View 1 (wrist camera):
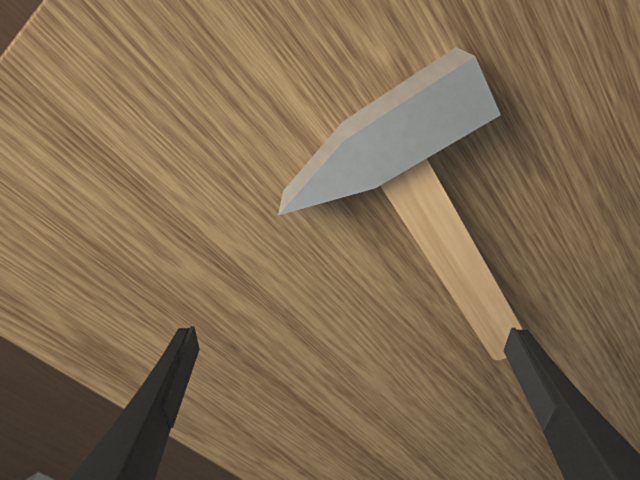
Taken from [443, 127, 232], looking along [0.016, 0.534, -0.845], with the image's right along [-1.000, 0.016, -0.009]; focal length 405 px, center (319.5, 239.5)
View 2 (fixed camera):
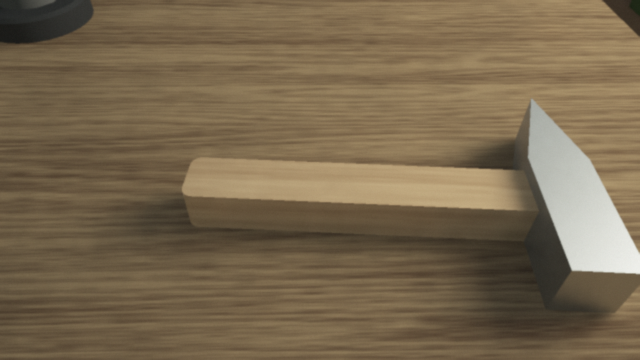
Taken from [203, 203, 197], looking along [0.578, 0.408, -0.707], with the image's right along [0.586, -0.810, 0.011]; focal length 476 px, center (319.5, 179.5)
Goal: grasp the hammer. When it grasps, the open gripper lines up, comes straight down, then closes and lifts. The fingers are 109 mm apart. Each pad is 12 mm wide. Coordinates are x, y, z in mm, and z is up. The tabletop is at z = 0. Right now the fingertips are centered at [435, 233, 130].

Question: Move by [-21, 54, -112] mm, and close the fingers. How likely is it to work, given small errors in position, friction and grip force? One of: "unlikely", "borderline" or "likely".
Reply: unlikely
